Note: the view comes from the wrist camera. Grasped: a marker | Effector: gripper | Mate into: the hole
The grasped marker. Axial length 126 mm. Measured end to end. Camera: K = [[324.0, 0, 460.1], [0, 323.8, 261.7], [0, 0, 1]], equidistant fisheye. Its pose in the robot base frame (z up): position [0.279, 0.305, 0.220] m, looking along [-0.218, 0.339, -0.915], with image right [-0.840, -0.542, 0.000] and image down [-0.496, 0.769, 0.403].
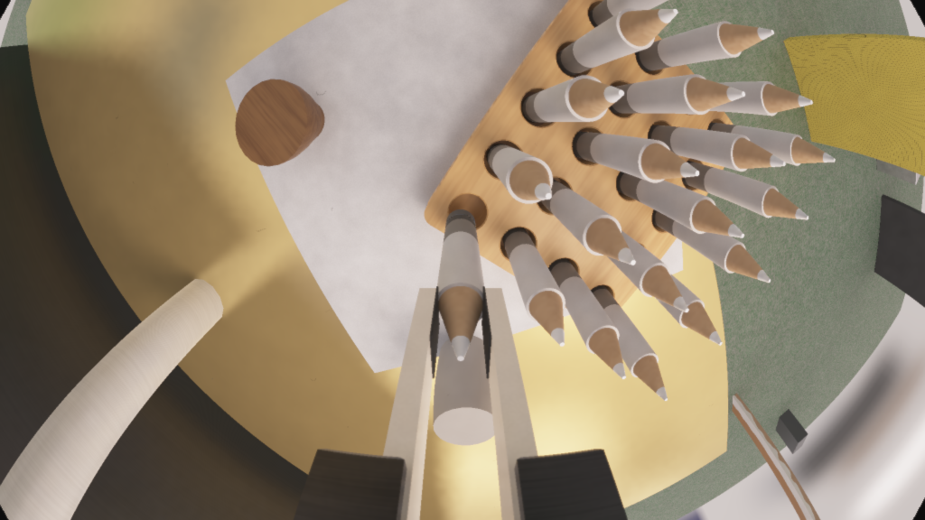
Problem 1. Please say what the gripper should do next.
Move the marker 4.7 mm right and 6.0 mm closer to the camera. Then push it straight in.
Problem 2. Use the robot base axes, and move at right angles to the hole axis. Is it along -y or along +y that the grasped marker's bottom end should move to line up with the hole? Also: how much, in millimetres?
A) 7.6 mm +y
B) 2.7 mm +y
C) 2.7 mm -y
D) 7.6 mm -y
D
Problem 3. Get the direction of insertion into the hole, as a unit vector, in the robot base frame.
[0.00, 0.00, -1.00]
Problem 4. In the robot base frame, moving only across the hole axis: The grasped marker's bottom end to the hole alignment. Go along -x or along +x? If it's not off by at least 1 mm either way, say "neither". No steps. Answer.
neither
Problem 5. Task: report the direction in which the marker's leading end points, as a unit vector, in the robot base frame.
[0.00, 0.00, -1.00]
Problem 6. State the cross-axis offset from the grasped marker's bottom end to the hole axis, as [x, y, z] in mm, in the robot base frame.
[-0.4, -7.6, 0.0]
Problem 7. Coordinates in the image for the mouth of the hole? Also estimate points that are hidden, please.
(467, 212)
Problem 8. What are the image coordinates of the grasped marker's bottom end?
(460, 222)
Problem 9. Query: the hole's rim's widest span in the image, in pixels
38 px
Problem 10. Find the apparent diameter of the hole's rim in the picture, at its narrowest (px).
37 px
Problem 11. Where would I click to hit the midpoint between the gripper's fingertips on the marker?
(460, 305)
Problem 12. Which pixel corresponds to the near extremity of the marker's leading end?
(460, 210)
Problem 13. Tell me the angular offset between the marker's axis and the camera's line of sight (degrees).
17°
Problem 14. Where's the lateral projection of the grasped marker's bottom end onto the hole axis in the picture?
(467, 213)
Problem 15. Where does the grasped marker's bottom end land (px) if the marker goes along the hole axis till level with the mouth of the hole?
(460, 222)
